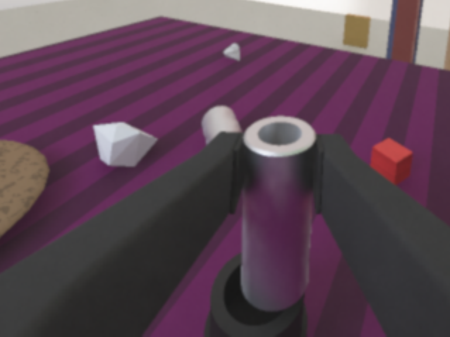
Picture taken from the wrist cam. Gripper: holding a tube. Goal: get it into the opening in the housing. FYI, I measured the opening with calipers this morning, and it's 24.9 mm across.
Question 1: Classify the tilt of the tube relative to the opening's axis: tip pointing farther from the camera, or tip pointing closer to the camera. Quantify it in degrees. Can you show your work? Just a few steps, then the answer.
Tip at (275, 276)
50 mm back along its center line: (279, 153)
If it were straight, that would be at (282, 156)
The difference has a component of 3.4 px farther from the camera
At about 1.82 px/mm, that's 3.4 / 1.82 = 1.9 mm
Its top leans asin(1.9 / 50) = 2° that way, so its tip points closer to the camera
So: Closer, 2°

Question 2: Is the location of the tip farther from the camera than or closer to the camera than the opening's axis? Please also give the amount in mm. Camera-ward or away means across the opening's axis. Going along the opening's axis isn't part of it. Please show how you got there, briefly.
Tip at (275, 276), opening at (258, 288)
Gap along the axis ≈ 2.4 mm
Pushed straight in, it lands at (275, 282)
Its miss has a component of 5.3 px farther from the camera
Scale that way ≈ 2.7 px/mm
Offset = 5.3 / 2.7 = 2.0 mm
So: Farther, 2.0 mm

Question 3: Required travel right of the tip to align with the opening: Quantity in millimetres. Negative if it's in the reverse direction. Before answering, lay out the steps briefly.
Tip at (275, 276), opening at (258, 288)
Gap along the axis ≈ 2.4 mm
Pushed straight in, it lands at (275, 282)
Its miss has a component of 16.1 px right
Scale that way ≈ 2.74 px/mm
Offset = 16.1 / 2.74 = 5.9 mm
So: -5.9
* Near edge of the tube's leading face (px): (274, 311)
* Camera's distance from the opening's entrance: 16.8 cm
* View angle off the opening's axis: 39°
